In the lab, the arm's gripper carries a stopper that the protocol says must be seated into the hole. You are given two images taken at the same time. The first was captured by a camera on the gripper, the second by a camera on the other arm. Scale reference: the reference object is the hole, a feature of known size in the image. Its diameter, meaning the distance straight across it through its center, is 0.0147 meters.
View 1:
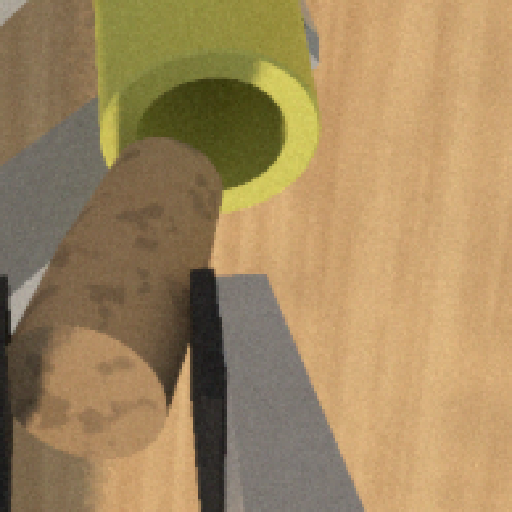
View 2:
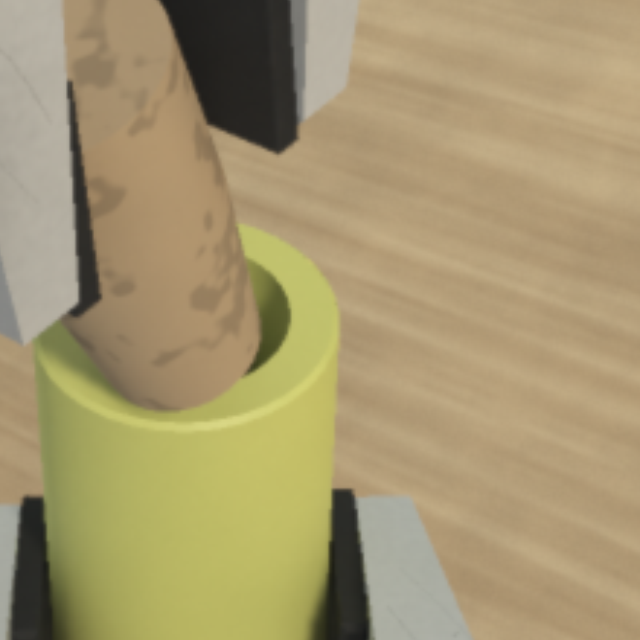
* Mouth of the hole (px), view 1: (211, 136)
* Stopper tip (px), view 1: (167, 183)
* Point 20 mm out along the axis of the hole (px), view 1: (229, 288)
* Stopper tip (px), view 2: (181, 341)
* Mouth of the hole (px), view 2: (185, 314)
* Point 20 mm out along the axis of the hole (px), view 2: (182, 86)
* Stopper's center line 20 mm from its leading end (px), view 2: (92, 157)
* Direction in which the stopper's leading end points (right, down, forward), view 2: [0.24, 0.65, 0.72]
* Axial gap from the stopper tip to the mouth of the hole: 2.8 mm
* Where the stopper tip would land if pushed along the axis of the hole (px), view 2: (181, 370)
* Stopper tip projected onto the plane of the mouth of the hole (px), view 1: (165, 163)

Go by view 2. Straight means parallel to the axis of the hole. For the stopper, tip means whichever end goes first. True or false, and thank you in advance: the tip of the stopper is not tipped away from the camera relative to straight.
False

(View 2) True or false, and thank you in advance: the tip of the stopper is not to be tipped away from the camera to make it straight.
True

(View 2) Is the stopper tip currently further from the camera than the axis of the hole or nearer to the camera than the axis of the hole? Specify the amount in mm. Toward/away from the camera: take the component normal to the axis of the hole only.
Nearer, 5.5 mm

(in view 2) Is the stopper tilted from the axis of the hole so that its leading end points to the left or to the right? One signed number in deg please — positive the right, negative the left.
15

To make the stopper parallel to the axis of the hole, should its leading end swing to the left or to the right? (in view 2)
Left

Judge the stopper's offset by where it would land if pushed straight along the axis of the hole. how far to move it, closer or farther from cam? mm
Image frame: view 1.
closer, 3.0 mm

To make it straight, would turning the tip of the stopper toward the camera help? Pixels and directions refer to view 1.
Yes
